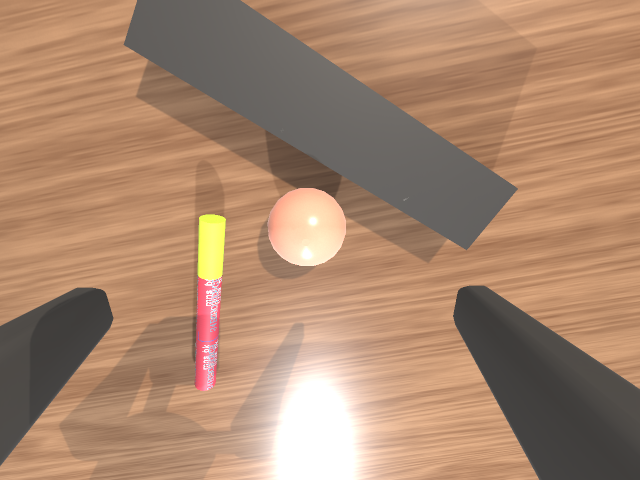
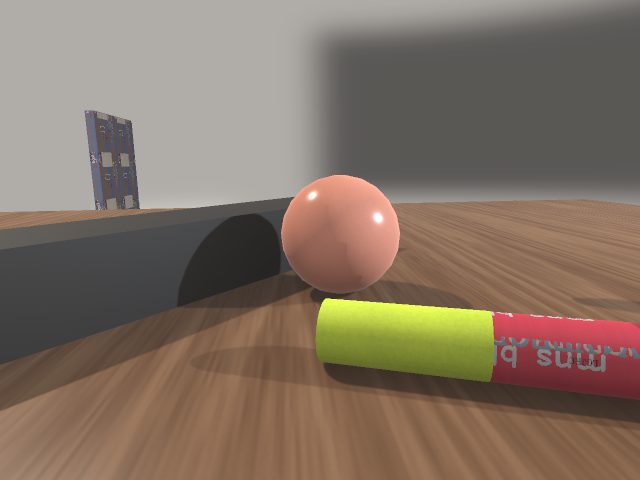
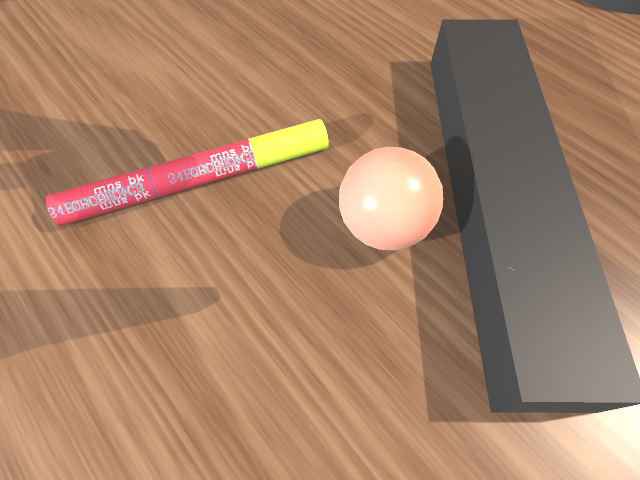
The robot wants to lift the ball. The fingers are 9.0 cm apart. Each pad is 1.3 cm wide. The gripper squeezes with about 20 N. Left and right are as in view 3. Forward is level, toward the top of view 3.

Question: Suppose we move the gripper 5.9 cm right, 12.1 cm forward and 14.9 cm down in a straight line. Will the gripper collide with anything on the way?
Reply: Yes.
